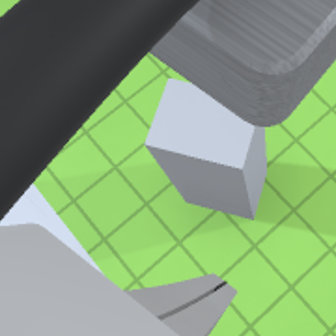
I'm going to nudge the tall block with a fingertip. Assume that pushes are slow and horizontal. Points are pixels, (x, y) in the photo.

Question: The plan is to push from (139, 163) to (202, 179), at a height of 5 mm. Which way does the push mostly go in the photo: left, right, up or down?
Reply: right

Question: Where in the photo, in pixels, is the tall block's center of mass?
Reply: (217, 160)

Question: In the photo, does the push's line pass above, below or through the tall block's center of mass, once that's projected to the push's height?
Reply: Through it

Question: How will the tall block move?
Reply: It slides along with almost no turn.
